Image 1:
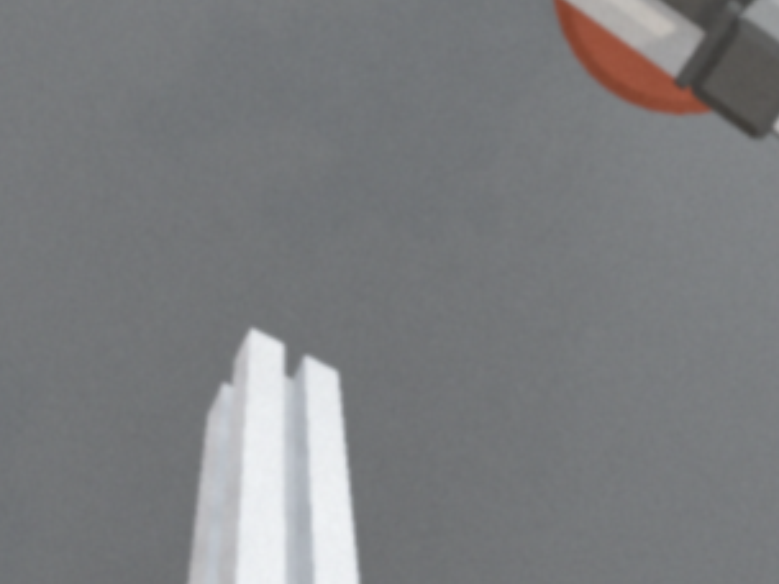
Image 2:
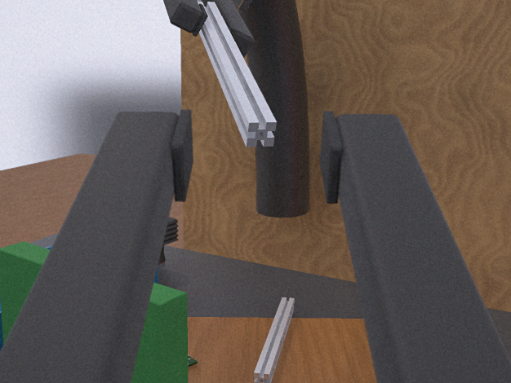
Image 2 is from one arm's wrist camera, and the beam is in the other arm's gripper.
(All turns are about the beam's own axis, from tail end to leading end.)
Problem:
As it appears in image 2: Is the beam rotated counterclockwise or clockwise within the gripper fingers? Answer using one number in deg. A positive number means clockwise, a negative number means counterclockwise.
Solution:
-26
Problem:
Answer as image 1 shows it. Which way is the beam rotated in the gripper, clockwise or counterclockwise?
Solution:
Clockwise
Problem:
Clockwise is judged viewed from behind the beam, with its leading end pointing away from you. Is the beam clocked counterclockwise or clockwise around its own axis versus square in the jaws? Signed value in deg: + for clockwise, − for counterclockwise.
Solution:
26
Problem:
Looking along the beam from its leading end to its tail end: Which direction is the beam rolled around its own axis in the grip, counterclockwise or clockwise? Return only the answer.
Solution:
Counterclockwise
